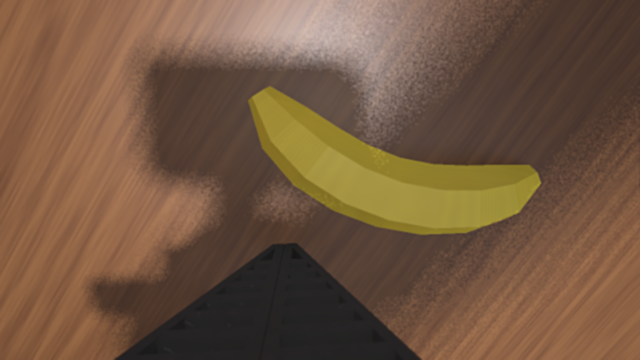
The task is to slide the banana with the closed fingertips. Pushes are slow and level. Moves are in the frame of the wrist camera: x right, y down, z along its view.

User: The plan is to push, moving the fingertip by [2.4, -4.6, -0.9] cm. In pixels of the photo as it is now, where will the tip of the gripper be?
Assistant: [346, 141]

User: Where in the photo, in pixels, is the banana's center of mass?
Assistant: [391, 180]

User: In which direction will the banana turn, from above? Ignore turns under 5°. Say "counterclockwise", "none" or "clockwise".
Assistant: clockwise
